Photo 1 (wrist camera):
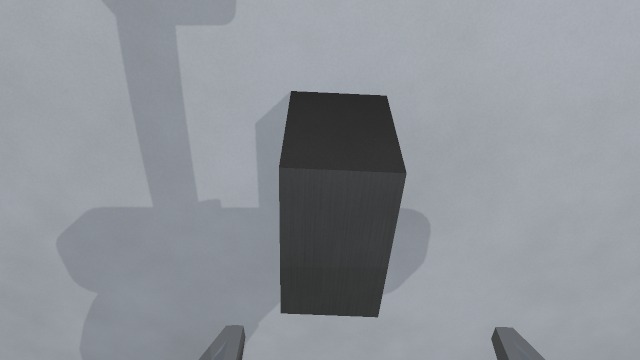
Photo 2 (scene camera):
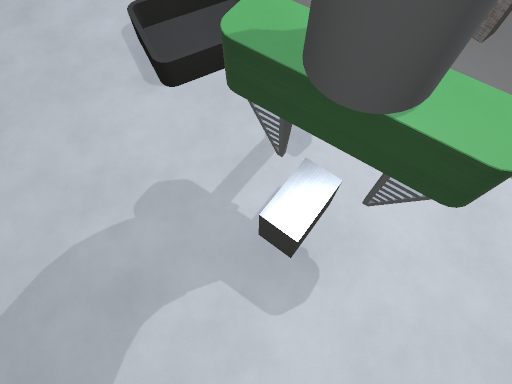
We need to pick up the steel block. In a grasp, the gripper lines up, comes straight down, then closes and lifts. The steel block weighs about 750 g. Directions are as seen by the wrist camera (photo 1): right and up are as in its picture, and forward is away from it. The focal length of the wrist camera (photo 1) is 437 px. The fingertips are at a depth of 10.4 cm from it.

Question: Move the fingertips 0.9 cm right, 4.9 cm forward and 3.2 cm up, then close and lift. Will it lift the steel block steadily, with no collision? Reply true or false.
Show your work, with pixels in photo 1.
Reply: Open fingertips: (295, 190) and (464, 191)
Their height above the table: 2.0 cm
Way in: a finger hits the steel block at (290, 251).
Answer: false

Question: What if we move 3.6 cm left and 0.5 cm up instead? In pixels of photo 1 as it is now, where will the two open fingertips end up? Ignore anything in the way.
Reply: (94, 312) and (342, 313)

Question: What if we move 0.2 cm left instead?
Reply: (234, 331) and (482, 333)

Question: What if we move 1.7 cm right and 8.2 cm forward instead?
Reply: (317, 264) and (456, 265)

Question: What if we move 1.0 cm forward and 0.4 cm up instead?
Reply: (251, 302) and (477, 303)
